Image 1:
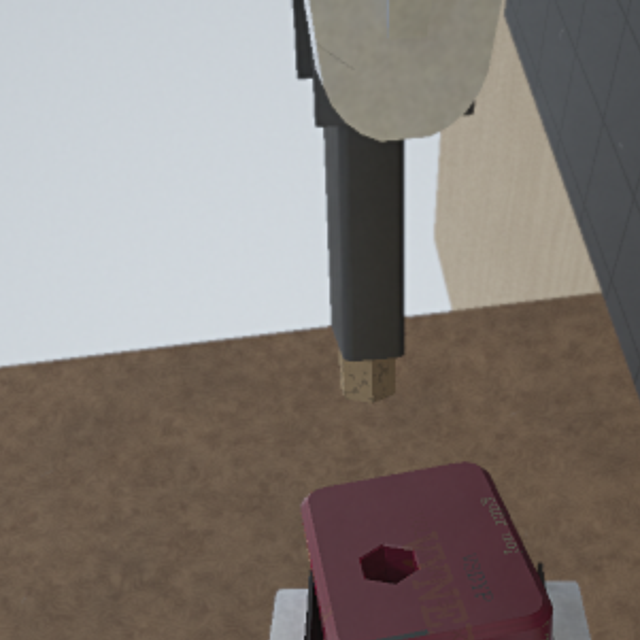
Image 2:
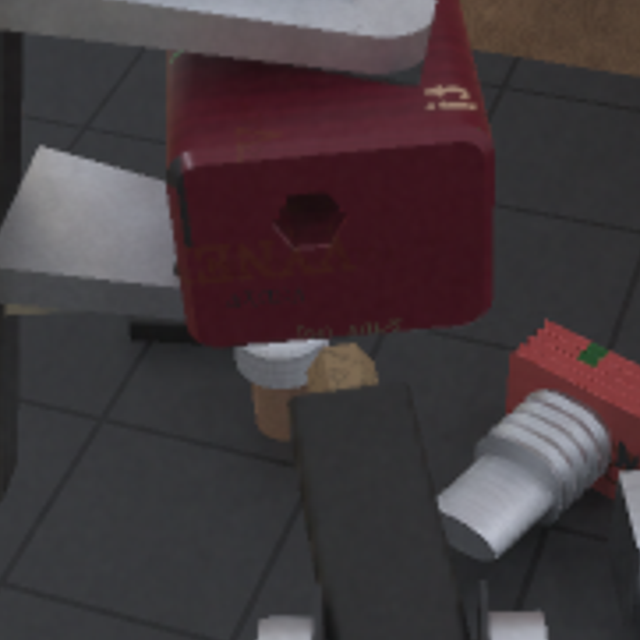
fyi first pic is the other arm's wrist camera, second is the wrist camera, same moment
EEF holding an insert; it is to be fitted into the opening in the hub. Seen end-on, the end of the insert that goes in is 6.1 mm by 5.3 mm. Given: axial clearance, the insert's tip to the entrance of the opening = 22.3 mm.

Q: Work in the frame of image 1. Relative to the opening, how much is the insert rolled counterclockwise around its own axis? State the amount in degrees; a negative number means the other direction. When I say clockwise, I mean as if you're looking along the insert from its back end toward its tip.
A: 0
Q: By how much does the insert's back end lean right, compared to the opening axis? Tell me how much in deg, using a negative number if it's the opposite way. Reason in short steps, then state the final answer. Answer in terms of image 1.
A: Tip at (367, 390)
20 mm back along its center line: (364, 197)
If it were straight, that would be at (346, 204)
The difference has a component of 18.9 px right
At about 10.74 px/mm, that's 18.9 / 10.74 = 1.8 mm
Its back end leans asin(1.8 / 20) = 5° that way, so its tip points left
=> +5
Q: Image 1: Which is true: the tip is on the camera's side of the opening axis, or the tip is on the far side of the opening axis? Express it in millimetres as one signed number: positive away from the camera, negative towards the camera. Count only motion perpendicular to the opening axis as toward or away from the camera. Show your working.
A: Image 1: tip at (367, 390), opening at (389, 563)
Image 2: tip at (339, 365), opening at (309, 221)
Let g be the gap along the axis, d the offset away from image 1's camera, and s the offset to the right in image 1
s ≈ -0.2 mm
In image 1 it looks 18.0 mm out along the axis: 0.77 g + 0.64 d = 18.0
In image 2 it looks 1.5 mm across the axis (right is positive): 0.99 d - 0.13 s = 1.5
Solving: g = 22.1 mm, d = 1.5 mm
=> +1.5
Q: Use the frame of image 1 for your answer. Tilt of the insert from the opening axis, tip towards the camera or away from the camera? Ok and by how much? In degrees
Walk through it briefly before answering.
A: If it were straight, the insert would be seen about 60° from end-on
It's seen about 65° from end-on
Its back end leans 65 - 60 = 5° away from the camera, so its tip points towards the camera
=> towards, 5 deg
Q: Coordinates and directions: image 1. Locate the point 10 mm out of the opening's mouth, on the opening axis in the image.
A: (381, 494)
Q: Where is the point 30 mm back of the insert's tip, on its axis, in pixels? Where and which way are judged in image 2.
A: (395, 633)
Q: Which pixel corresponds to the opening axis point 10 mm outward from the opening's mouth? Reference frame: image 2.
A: (315, 283)
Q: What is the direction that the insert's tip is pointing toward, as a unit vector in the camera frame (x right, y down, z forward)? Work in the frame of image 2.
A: [-0.11, -0.76, 0.63]
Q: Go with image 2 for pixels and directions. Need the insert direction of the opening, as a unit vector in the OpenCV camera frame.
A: [-0.03, -0.71, 0.71]
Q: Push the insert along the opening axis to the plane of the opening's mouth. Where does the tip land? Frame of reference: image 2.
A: (324, 220)
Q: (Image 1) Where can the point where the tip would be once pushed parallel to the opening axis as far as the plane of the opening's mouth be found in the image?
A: (387, 555)
